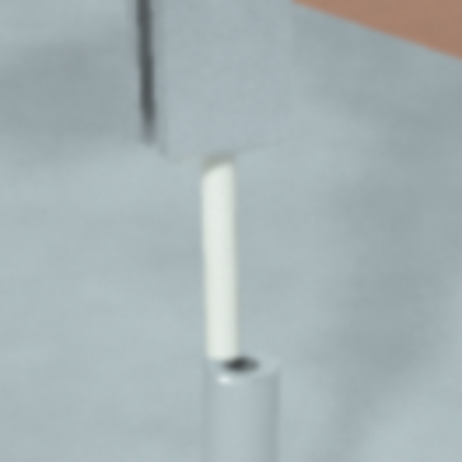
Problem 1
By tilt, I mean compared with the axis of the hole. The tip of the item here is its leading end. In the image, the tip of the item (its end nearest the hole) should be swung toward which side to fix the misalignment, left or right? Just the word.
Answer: left
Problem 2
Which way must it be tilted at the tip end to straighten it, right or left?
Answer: left
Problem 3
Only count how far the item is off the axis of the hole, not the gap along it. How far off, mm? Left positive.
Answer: 2 mm
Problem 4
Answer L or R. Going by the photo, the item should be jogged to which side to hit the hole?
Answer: R
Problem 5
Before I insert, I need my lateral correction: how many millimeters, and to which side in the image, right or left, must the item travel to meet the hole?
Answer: 2 mm, right
